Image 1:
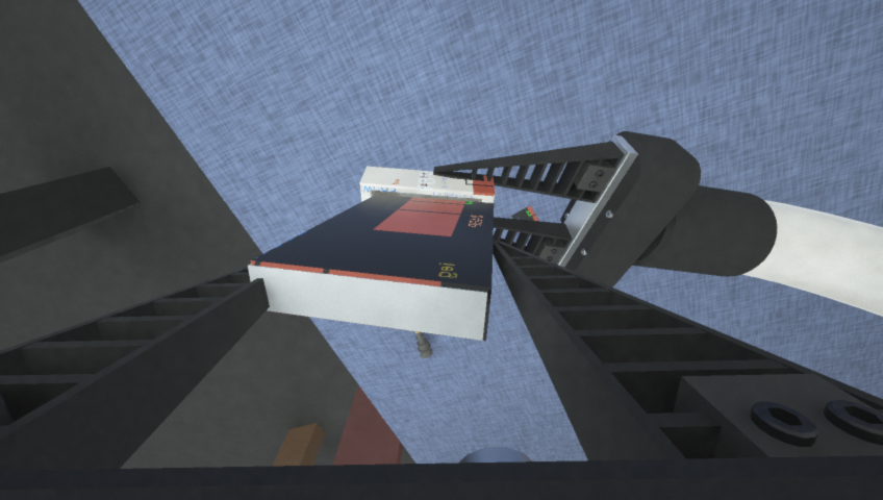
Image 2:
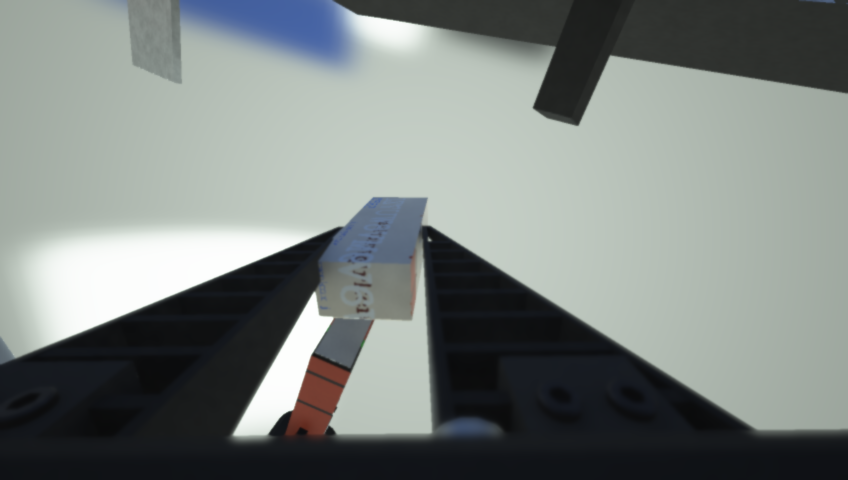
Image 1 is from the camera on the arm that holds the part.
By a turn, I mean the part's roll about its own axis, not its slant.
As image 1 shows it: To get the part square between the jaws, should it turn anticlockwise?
yes
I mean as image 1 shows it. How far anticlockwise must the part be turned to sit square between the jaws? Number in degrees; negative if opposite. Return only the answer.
4
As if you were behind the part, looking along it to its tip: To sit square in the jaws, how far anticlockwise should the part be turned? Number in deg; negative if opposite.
4
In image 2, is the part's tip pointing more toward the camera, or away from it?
toward
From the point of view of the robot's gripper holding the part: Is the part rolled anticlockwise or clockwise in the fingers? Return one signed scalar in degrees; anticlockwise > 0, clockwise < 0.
-4
